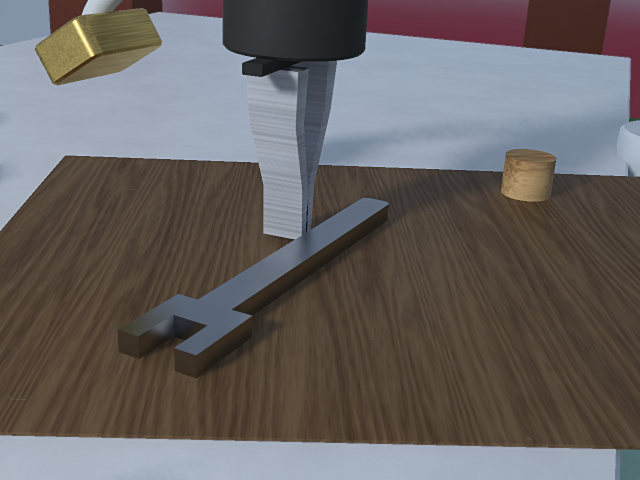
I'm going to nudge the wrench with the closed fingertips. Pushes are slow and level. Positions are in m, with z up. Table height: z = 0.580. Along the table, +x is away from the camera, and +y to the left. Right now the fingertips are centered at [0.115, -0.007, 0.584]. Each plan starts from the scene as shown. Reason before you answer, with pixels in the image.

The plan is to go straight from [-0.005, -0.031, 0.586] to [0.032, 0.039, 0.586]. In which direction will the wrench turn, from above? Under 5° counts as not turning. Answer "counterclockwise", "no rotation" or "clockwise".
Center of mass: [278, 272]
Path: [331, 329] to [186, 288]
Looking along the push, its line passes 0.041 m left of the center of mass.
Pushing on the left turns it clockwise.
Answer: clockwise

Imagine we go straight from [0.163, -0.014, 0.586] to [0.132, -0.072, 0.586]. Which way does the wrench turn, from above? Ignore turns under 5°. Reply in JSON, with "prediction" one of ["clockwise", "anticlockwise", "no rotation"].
Center of mass: [278, 272]
Path: [301, 202] to [398, 223]
Looking along the push, its line passes 0.099 m left of the center of mass.
Pushing on the left turns it clockwise.
Answer: {"prediction": "clockwise"}

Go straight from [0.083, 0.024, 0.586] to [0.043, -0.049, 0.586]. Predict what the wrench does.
Center of mass: [278, 272]
Path: [227, 248] to [366, 286]
Looking along the push, its line passes 0.010 m left of the center of mass.
Pushing on the left turns it clockwise.
Answer: It slides, and turns clockwise by about 30° (seen from above).

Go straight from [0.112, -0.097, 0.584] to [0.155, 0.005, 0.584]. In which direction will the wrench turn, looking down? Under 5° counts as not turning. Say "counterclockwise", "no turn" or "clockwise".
Center of mass: [278, 272]
Path: [446, 241] to [269, 207]
Looking along the push, its line passes 0.088 m right of the center of mass.
Pushing on the right turns it counterclockwise.
Answer: counterclockwise

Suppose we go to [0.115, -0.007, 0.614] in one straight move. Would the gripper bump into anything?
Path of the gripper's tip: [287, 233] to [289, 183]
Height above the table: 0.004 m to 0.034 m
Nothing is in the way.
Answer: No

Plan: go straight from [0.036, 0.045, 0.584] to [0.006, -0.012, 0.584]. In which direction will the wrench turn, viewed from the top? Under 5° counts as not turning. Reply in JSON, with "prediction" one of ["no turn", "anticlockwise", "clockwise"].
Center of mass: [278, 272]
Path: [174, 286] to [289, 319]
Looking along the push, its line passes 0.041 m right of the center of mass.
Pushing on the right turns it counterclockwise.
Answer: {"prediction": "anticlockwise"}
